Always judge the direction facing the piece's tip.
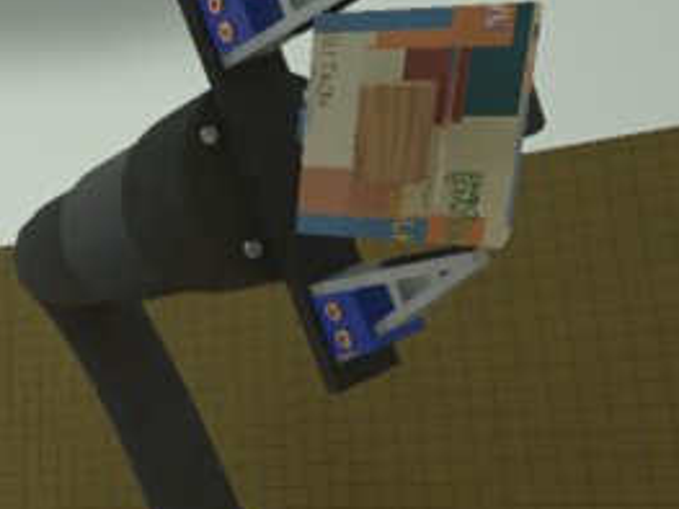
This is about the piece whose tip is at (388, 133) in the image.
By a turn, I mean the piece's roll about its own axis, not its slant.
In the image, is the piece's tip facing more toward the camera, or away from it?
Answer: Toward

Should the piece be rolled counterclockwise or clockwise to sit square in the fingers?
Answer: Counterclockwise
